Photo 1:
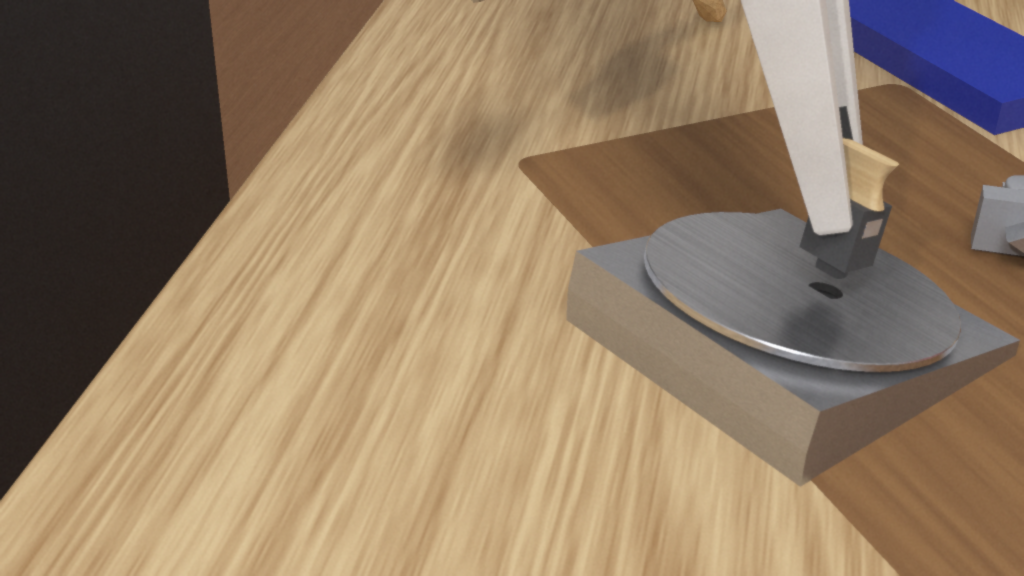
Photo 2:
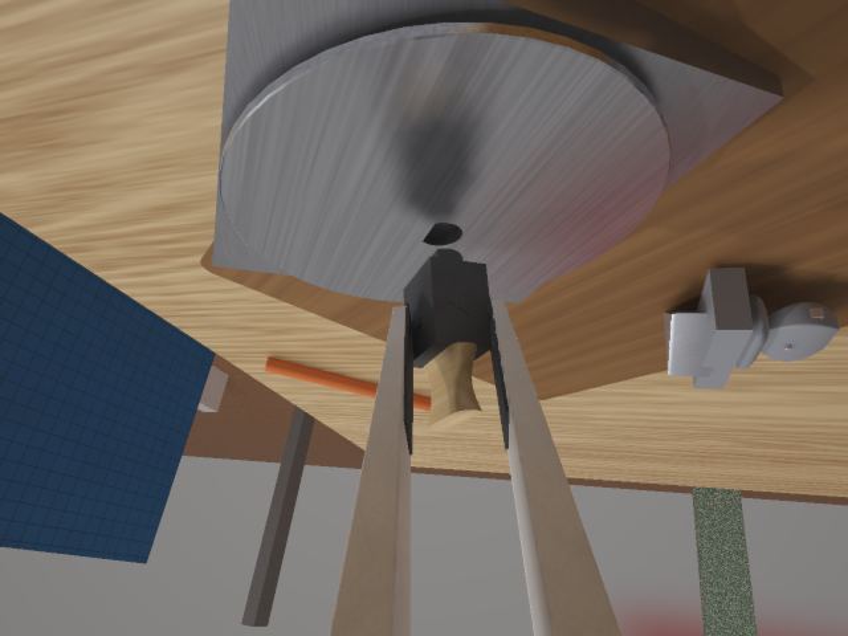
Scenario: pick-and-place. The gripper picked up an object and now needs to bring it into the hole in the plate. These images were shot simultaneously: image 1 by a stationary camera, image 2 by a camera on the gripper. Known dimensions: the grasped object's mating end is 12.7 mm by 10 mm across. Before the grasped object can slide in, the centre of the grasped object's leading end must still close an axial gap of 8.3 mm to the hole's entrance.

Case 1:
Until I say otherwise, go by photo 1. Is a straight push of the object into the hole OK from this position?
Yes. It's lined up and straight, so slide it straight in.

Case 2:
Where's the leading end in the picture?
(831, 271)

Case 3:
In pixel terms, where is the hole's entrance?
(825, 290)

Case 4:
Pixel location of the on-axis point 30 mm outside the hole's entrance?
(847, 219)

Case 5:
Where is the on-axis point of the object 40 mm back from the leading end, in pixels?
(861, 175)

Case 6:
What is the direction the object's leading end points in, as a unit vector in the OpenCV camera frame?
[-0.18, 0.88, 0.44]

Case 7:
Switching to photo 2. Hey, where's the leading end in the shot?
(441, 258)

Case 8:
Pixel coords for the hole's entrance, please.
(440, 234)

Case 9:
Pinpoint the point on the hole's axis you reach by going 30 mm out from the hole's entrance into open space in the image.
(446, 325)

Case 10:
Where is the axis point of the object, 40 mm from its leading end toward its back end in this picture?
(450, 387)

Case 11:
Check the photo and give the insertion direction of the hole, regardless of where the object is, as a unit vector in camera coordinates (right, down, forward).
[-0.05, -0.92, 0.38]

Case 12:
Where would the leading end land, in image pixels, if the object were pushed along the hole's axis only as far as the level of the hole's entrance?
(440, 234)

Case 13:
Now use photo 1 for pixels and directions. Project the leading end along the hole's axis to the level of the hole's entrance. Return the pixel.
(825, 290)
